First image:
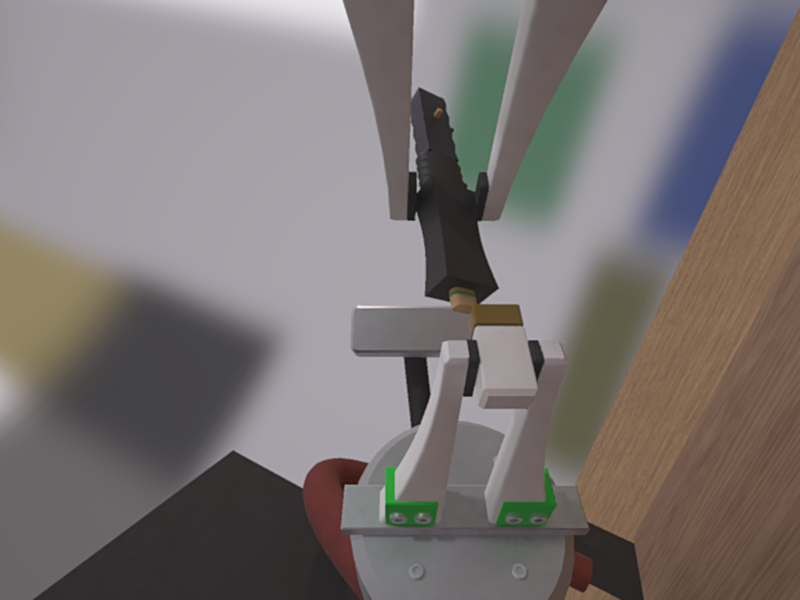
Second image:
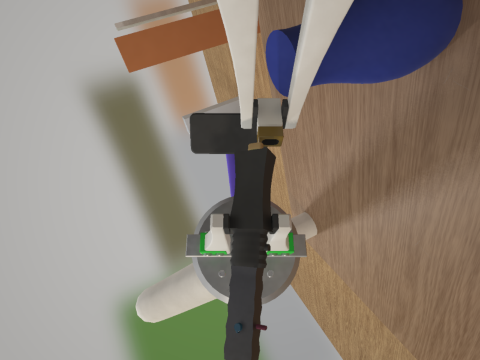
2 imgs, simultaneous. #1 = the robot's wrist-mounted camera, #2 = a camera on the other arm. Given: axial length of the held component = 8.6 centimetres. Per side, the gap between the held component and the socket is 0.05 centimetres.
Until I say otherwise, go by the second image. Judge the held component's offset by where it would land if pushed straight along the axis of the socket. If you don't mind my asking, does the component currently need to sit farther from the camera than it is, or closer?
farther

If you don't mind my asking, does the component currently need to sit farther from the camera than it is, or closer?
farther

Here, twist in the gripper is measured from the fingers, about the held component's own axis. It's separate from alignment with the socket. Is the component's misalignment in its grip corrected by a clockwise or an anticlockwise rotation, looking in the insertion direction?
Clockwise

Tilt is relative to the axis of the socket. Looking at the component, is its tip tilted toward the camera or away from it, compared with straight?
toward

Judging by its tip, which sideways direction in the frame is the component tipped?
Right

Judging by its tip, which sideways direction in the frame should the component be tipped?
Left

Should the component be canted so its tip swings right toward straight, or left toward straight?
Left

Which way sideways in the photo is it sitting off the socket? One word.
left

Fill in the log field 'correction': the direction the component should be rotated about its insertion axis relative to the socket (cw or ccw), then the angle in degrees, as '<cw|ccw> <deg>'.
cw 27.6

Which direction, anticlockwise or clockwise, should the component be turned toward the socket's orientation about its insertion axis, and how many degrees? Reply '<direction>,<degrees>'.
clockwise,27.6
